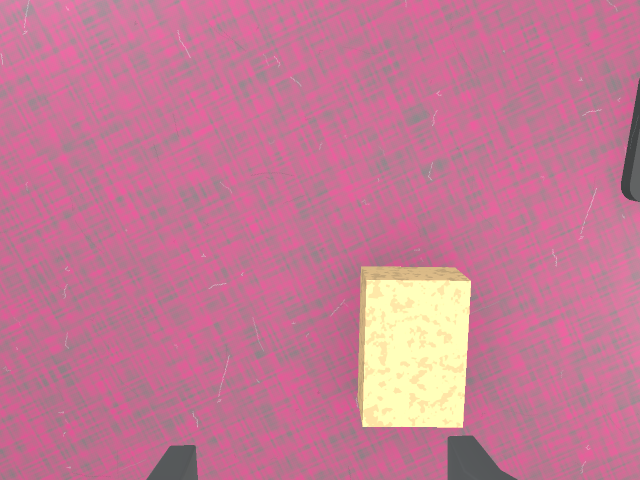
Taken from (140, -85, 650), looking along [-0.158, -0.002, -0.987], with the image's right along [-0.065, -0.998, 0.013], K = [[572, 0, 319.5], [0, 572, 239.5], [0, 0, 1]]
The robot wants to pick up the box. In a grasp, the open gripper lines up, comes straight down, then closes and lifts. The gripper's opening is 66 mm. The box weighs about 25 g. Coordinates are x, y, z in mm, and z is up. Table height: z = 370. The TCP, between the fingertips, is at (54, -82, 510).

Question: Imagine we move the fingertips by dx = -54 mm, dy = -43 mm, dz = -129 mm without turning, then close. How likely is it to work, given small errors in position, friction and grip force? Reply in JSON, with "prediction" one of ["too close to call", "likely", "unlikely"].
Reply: {"prediction": "too close to call"}

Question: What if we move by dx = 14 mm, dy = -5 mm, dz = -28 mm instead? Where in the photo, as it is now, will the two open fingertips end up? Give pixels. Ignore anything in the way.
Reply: (228, 386) and (442, 379)

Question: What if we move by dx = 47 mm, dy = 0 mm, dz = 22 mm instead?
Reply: (156, 337) and (464, 327)

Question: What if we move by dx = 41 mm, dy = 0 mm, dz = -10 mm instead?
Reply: (188, 319) and (433, 312)
